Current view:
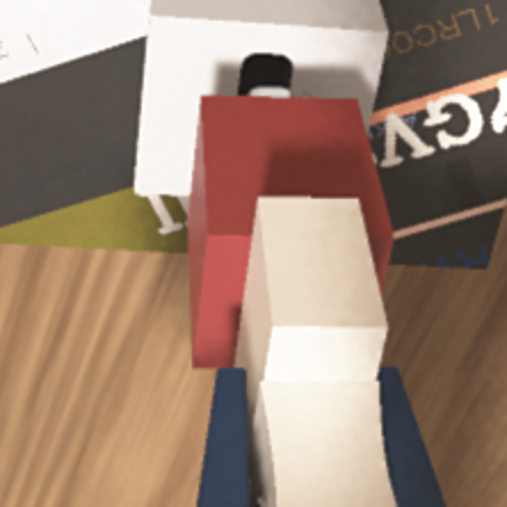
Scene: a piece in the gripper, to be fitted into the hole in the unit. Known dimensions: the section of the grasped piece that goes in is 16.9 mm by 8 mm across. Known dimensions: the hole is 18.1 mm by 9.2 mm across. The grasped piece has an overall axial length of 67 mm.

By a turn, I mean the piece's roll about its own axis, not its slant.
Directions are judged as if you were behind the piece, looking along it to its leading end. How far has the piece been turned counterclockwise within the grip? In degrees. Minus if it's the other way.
-6
